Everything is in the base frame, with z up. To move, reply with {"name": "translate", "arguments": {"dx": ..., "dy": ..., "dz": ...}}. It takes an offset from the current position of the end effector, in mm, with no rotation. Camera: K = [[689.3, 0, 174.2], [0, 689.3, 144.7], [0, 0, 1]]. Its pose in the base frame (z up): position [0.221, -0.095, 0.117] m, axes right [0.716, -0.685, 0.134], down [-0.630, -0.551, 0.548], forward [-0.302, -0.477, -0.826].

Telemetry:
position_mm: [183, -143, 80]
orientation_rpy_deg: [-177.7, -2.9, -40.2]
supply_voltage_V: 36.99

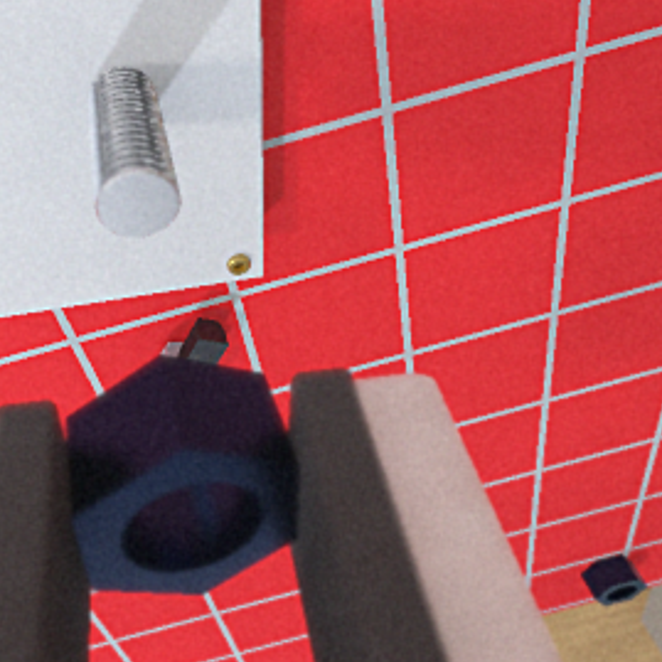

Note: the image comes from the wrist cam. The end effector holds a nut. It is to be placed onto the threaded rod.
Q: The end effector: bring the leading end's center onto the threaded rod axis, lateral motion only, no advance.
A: {"name": "translate", "arguments": {"dx": 2, "dy": 3, "dz": 0}}

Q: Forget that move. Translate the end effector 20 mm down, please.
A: {"name": "translate", "arguments": {"dx": 0, "dy": 0, "dz": -20}}
